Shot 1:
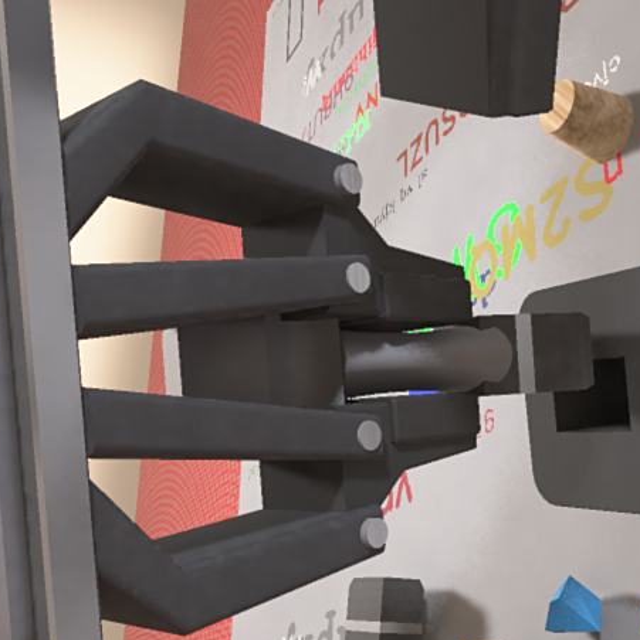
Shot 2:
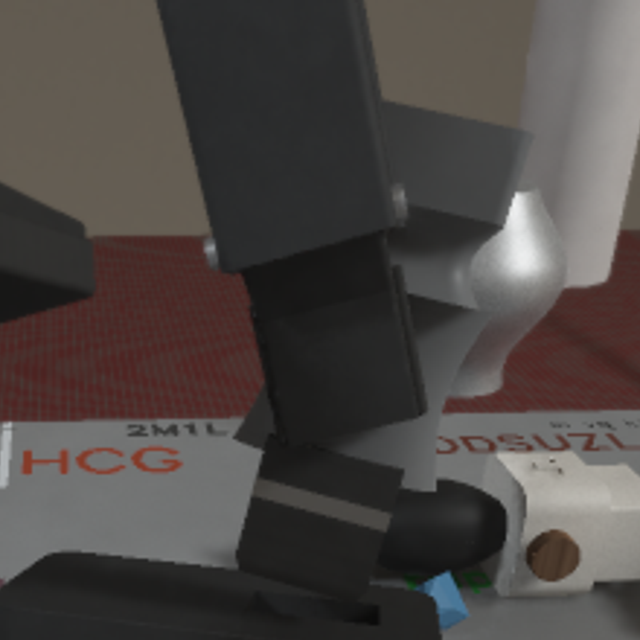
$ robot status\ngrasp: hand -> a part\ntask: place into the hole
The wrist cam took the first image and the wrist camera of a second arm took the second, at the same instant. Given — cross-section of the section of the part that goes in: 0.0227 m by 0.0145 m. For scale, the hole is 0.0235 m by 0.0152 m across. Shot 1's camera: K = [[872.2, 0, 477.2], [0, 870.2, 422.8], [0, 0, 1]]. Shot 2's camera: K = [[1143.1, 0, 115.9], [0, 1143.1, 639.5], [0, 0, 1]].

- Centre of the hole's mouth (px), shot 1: (588,396)
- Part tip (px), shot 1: (565,354)
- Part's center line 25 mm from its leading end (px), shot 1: (450,360)
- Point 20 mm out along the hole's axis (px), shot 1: (511,405)
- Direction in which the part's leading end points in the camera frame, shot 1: [0.91, -0.07, 0.40]
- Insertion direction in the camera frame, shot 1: [0.83, -0.11, 0.55]
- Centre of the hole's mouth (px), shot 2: (314,607)
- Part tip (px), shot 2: (299,577)
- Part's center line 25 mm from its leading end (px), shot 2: (340,438)
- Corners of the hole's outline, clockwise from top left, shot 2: (255,590), (380,605), (379,626), (245,610)
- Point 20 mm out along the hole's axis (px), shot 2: (327,499)
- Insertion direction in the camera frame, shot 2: [-0.06, 0.95, 0.29]
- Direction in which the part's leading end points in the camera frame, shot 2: [-0.22, 0.91, 0.36]
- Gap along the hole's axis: 7.4 mm
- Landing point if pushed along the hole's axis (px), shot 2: (295,618)
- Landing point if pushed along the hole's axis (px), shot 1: (593,352)
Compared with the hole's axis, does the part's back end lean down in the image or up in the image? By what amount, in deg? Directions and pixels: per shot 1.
Up, 2°
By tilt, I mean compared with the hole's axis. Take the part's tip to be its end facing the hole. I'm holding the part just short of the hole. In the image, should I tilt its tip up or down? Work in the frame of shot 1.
Up
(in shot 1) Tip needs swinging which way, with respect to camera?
Away from the camera.
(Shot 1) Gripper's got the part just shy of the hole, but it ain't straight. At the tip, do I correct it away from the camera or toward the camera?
Away
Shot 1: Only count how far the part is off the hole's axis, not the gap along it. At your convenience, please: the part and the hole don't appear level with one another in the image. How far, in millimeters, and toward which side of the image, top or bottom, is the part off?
Toward the top, 8.9 mm
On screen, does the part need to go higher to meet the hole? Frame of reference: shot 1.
No
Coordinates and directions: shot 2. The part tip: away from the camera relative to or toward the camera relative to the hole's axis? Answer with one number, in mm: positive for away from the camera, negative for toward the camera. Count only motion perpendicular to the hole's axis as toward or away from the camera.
-8.8
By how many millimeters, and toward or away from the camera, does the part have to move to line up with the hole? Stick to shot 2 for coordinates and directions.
8.8 mm away from the camera.
